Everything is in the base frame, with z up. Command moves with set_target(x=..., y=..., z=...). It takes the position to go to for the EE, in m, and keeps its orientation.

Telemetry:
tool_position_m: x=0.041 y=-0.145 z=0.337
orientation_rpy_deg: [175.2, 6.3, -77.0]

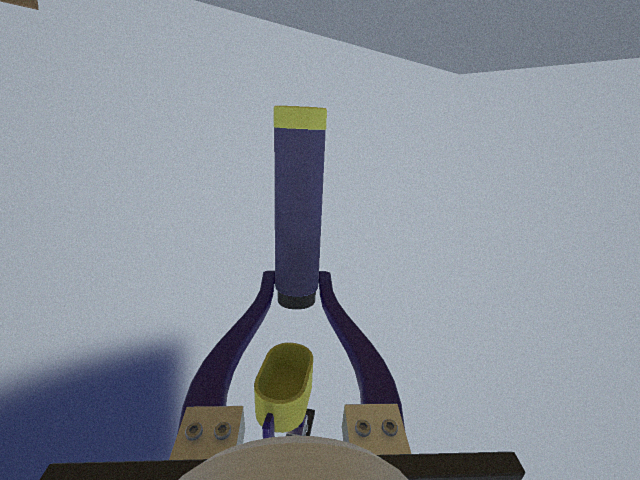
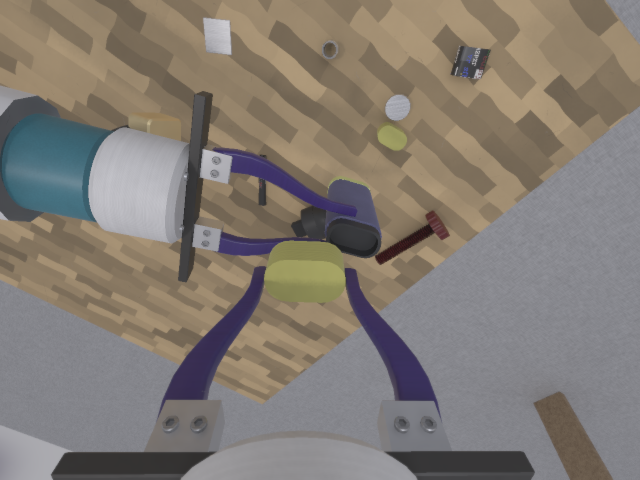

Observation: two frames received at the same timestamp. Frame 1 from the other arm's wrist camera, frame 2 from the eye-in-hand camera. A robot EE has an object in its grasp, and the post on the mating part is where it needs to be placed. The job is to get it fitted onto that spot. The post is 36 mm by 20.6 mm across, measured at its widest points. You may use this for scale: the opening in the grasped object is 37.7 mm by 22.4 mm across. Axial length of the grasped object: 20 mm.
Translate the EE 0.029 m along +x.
set_target(x=0.070, y=-0.145, z=0.337)
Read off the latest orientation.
[175.2, 6.3, -77.0]
